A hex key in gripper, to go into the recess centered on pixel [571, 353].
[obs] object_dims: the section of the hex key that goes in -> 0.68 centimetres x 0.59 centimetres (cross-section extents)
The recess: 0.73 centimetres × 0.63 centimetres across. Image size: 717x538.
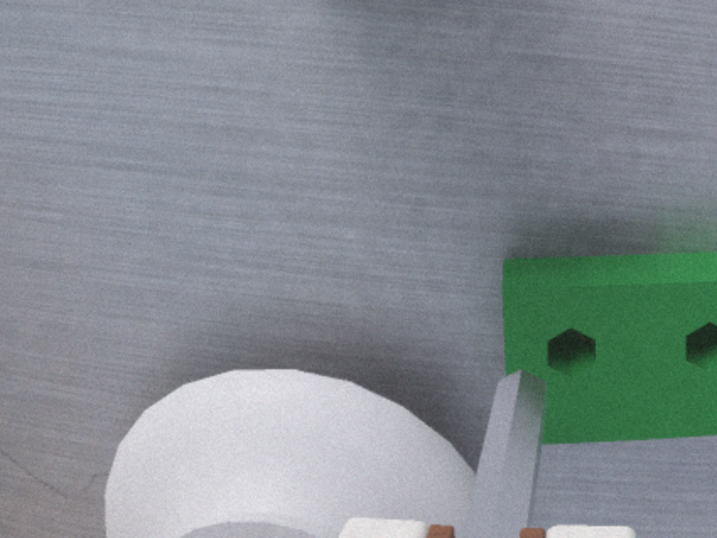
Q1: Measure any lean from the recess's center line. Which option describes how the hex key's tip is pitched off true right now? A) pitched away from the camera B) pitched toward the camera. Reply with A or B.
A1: B
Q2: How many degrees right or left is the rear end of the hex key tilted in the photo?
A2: 6° left.
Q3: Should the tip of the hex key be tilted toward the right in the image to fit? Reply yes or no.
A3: no
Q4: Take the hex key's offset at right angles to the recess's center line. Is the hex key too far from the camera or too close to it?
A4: Too far from the camera, by 1.0 mm.
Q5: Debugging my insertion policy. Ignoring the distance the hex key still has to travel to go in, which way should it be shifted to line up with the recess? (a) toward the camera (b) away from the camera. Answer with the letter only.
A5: a
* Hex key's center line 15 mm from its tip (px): (511, 457)
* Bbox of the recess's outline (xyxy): [547, 329, 595, 376]
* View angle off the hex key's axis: 29°
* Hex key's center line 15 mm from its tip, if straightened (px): (524, 453)
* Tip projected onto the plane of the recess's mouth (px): (522, 363)
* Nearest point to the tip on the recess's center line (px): (575, 381)
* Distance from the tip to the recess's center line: 6.6 mm
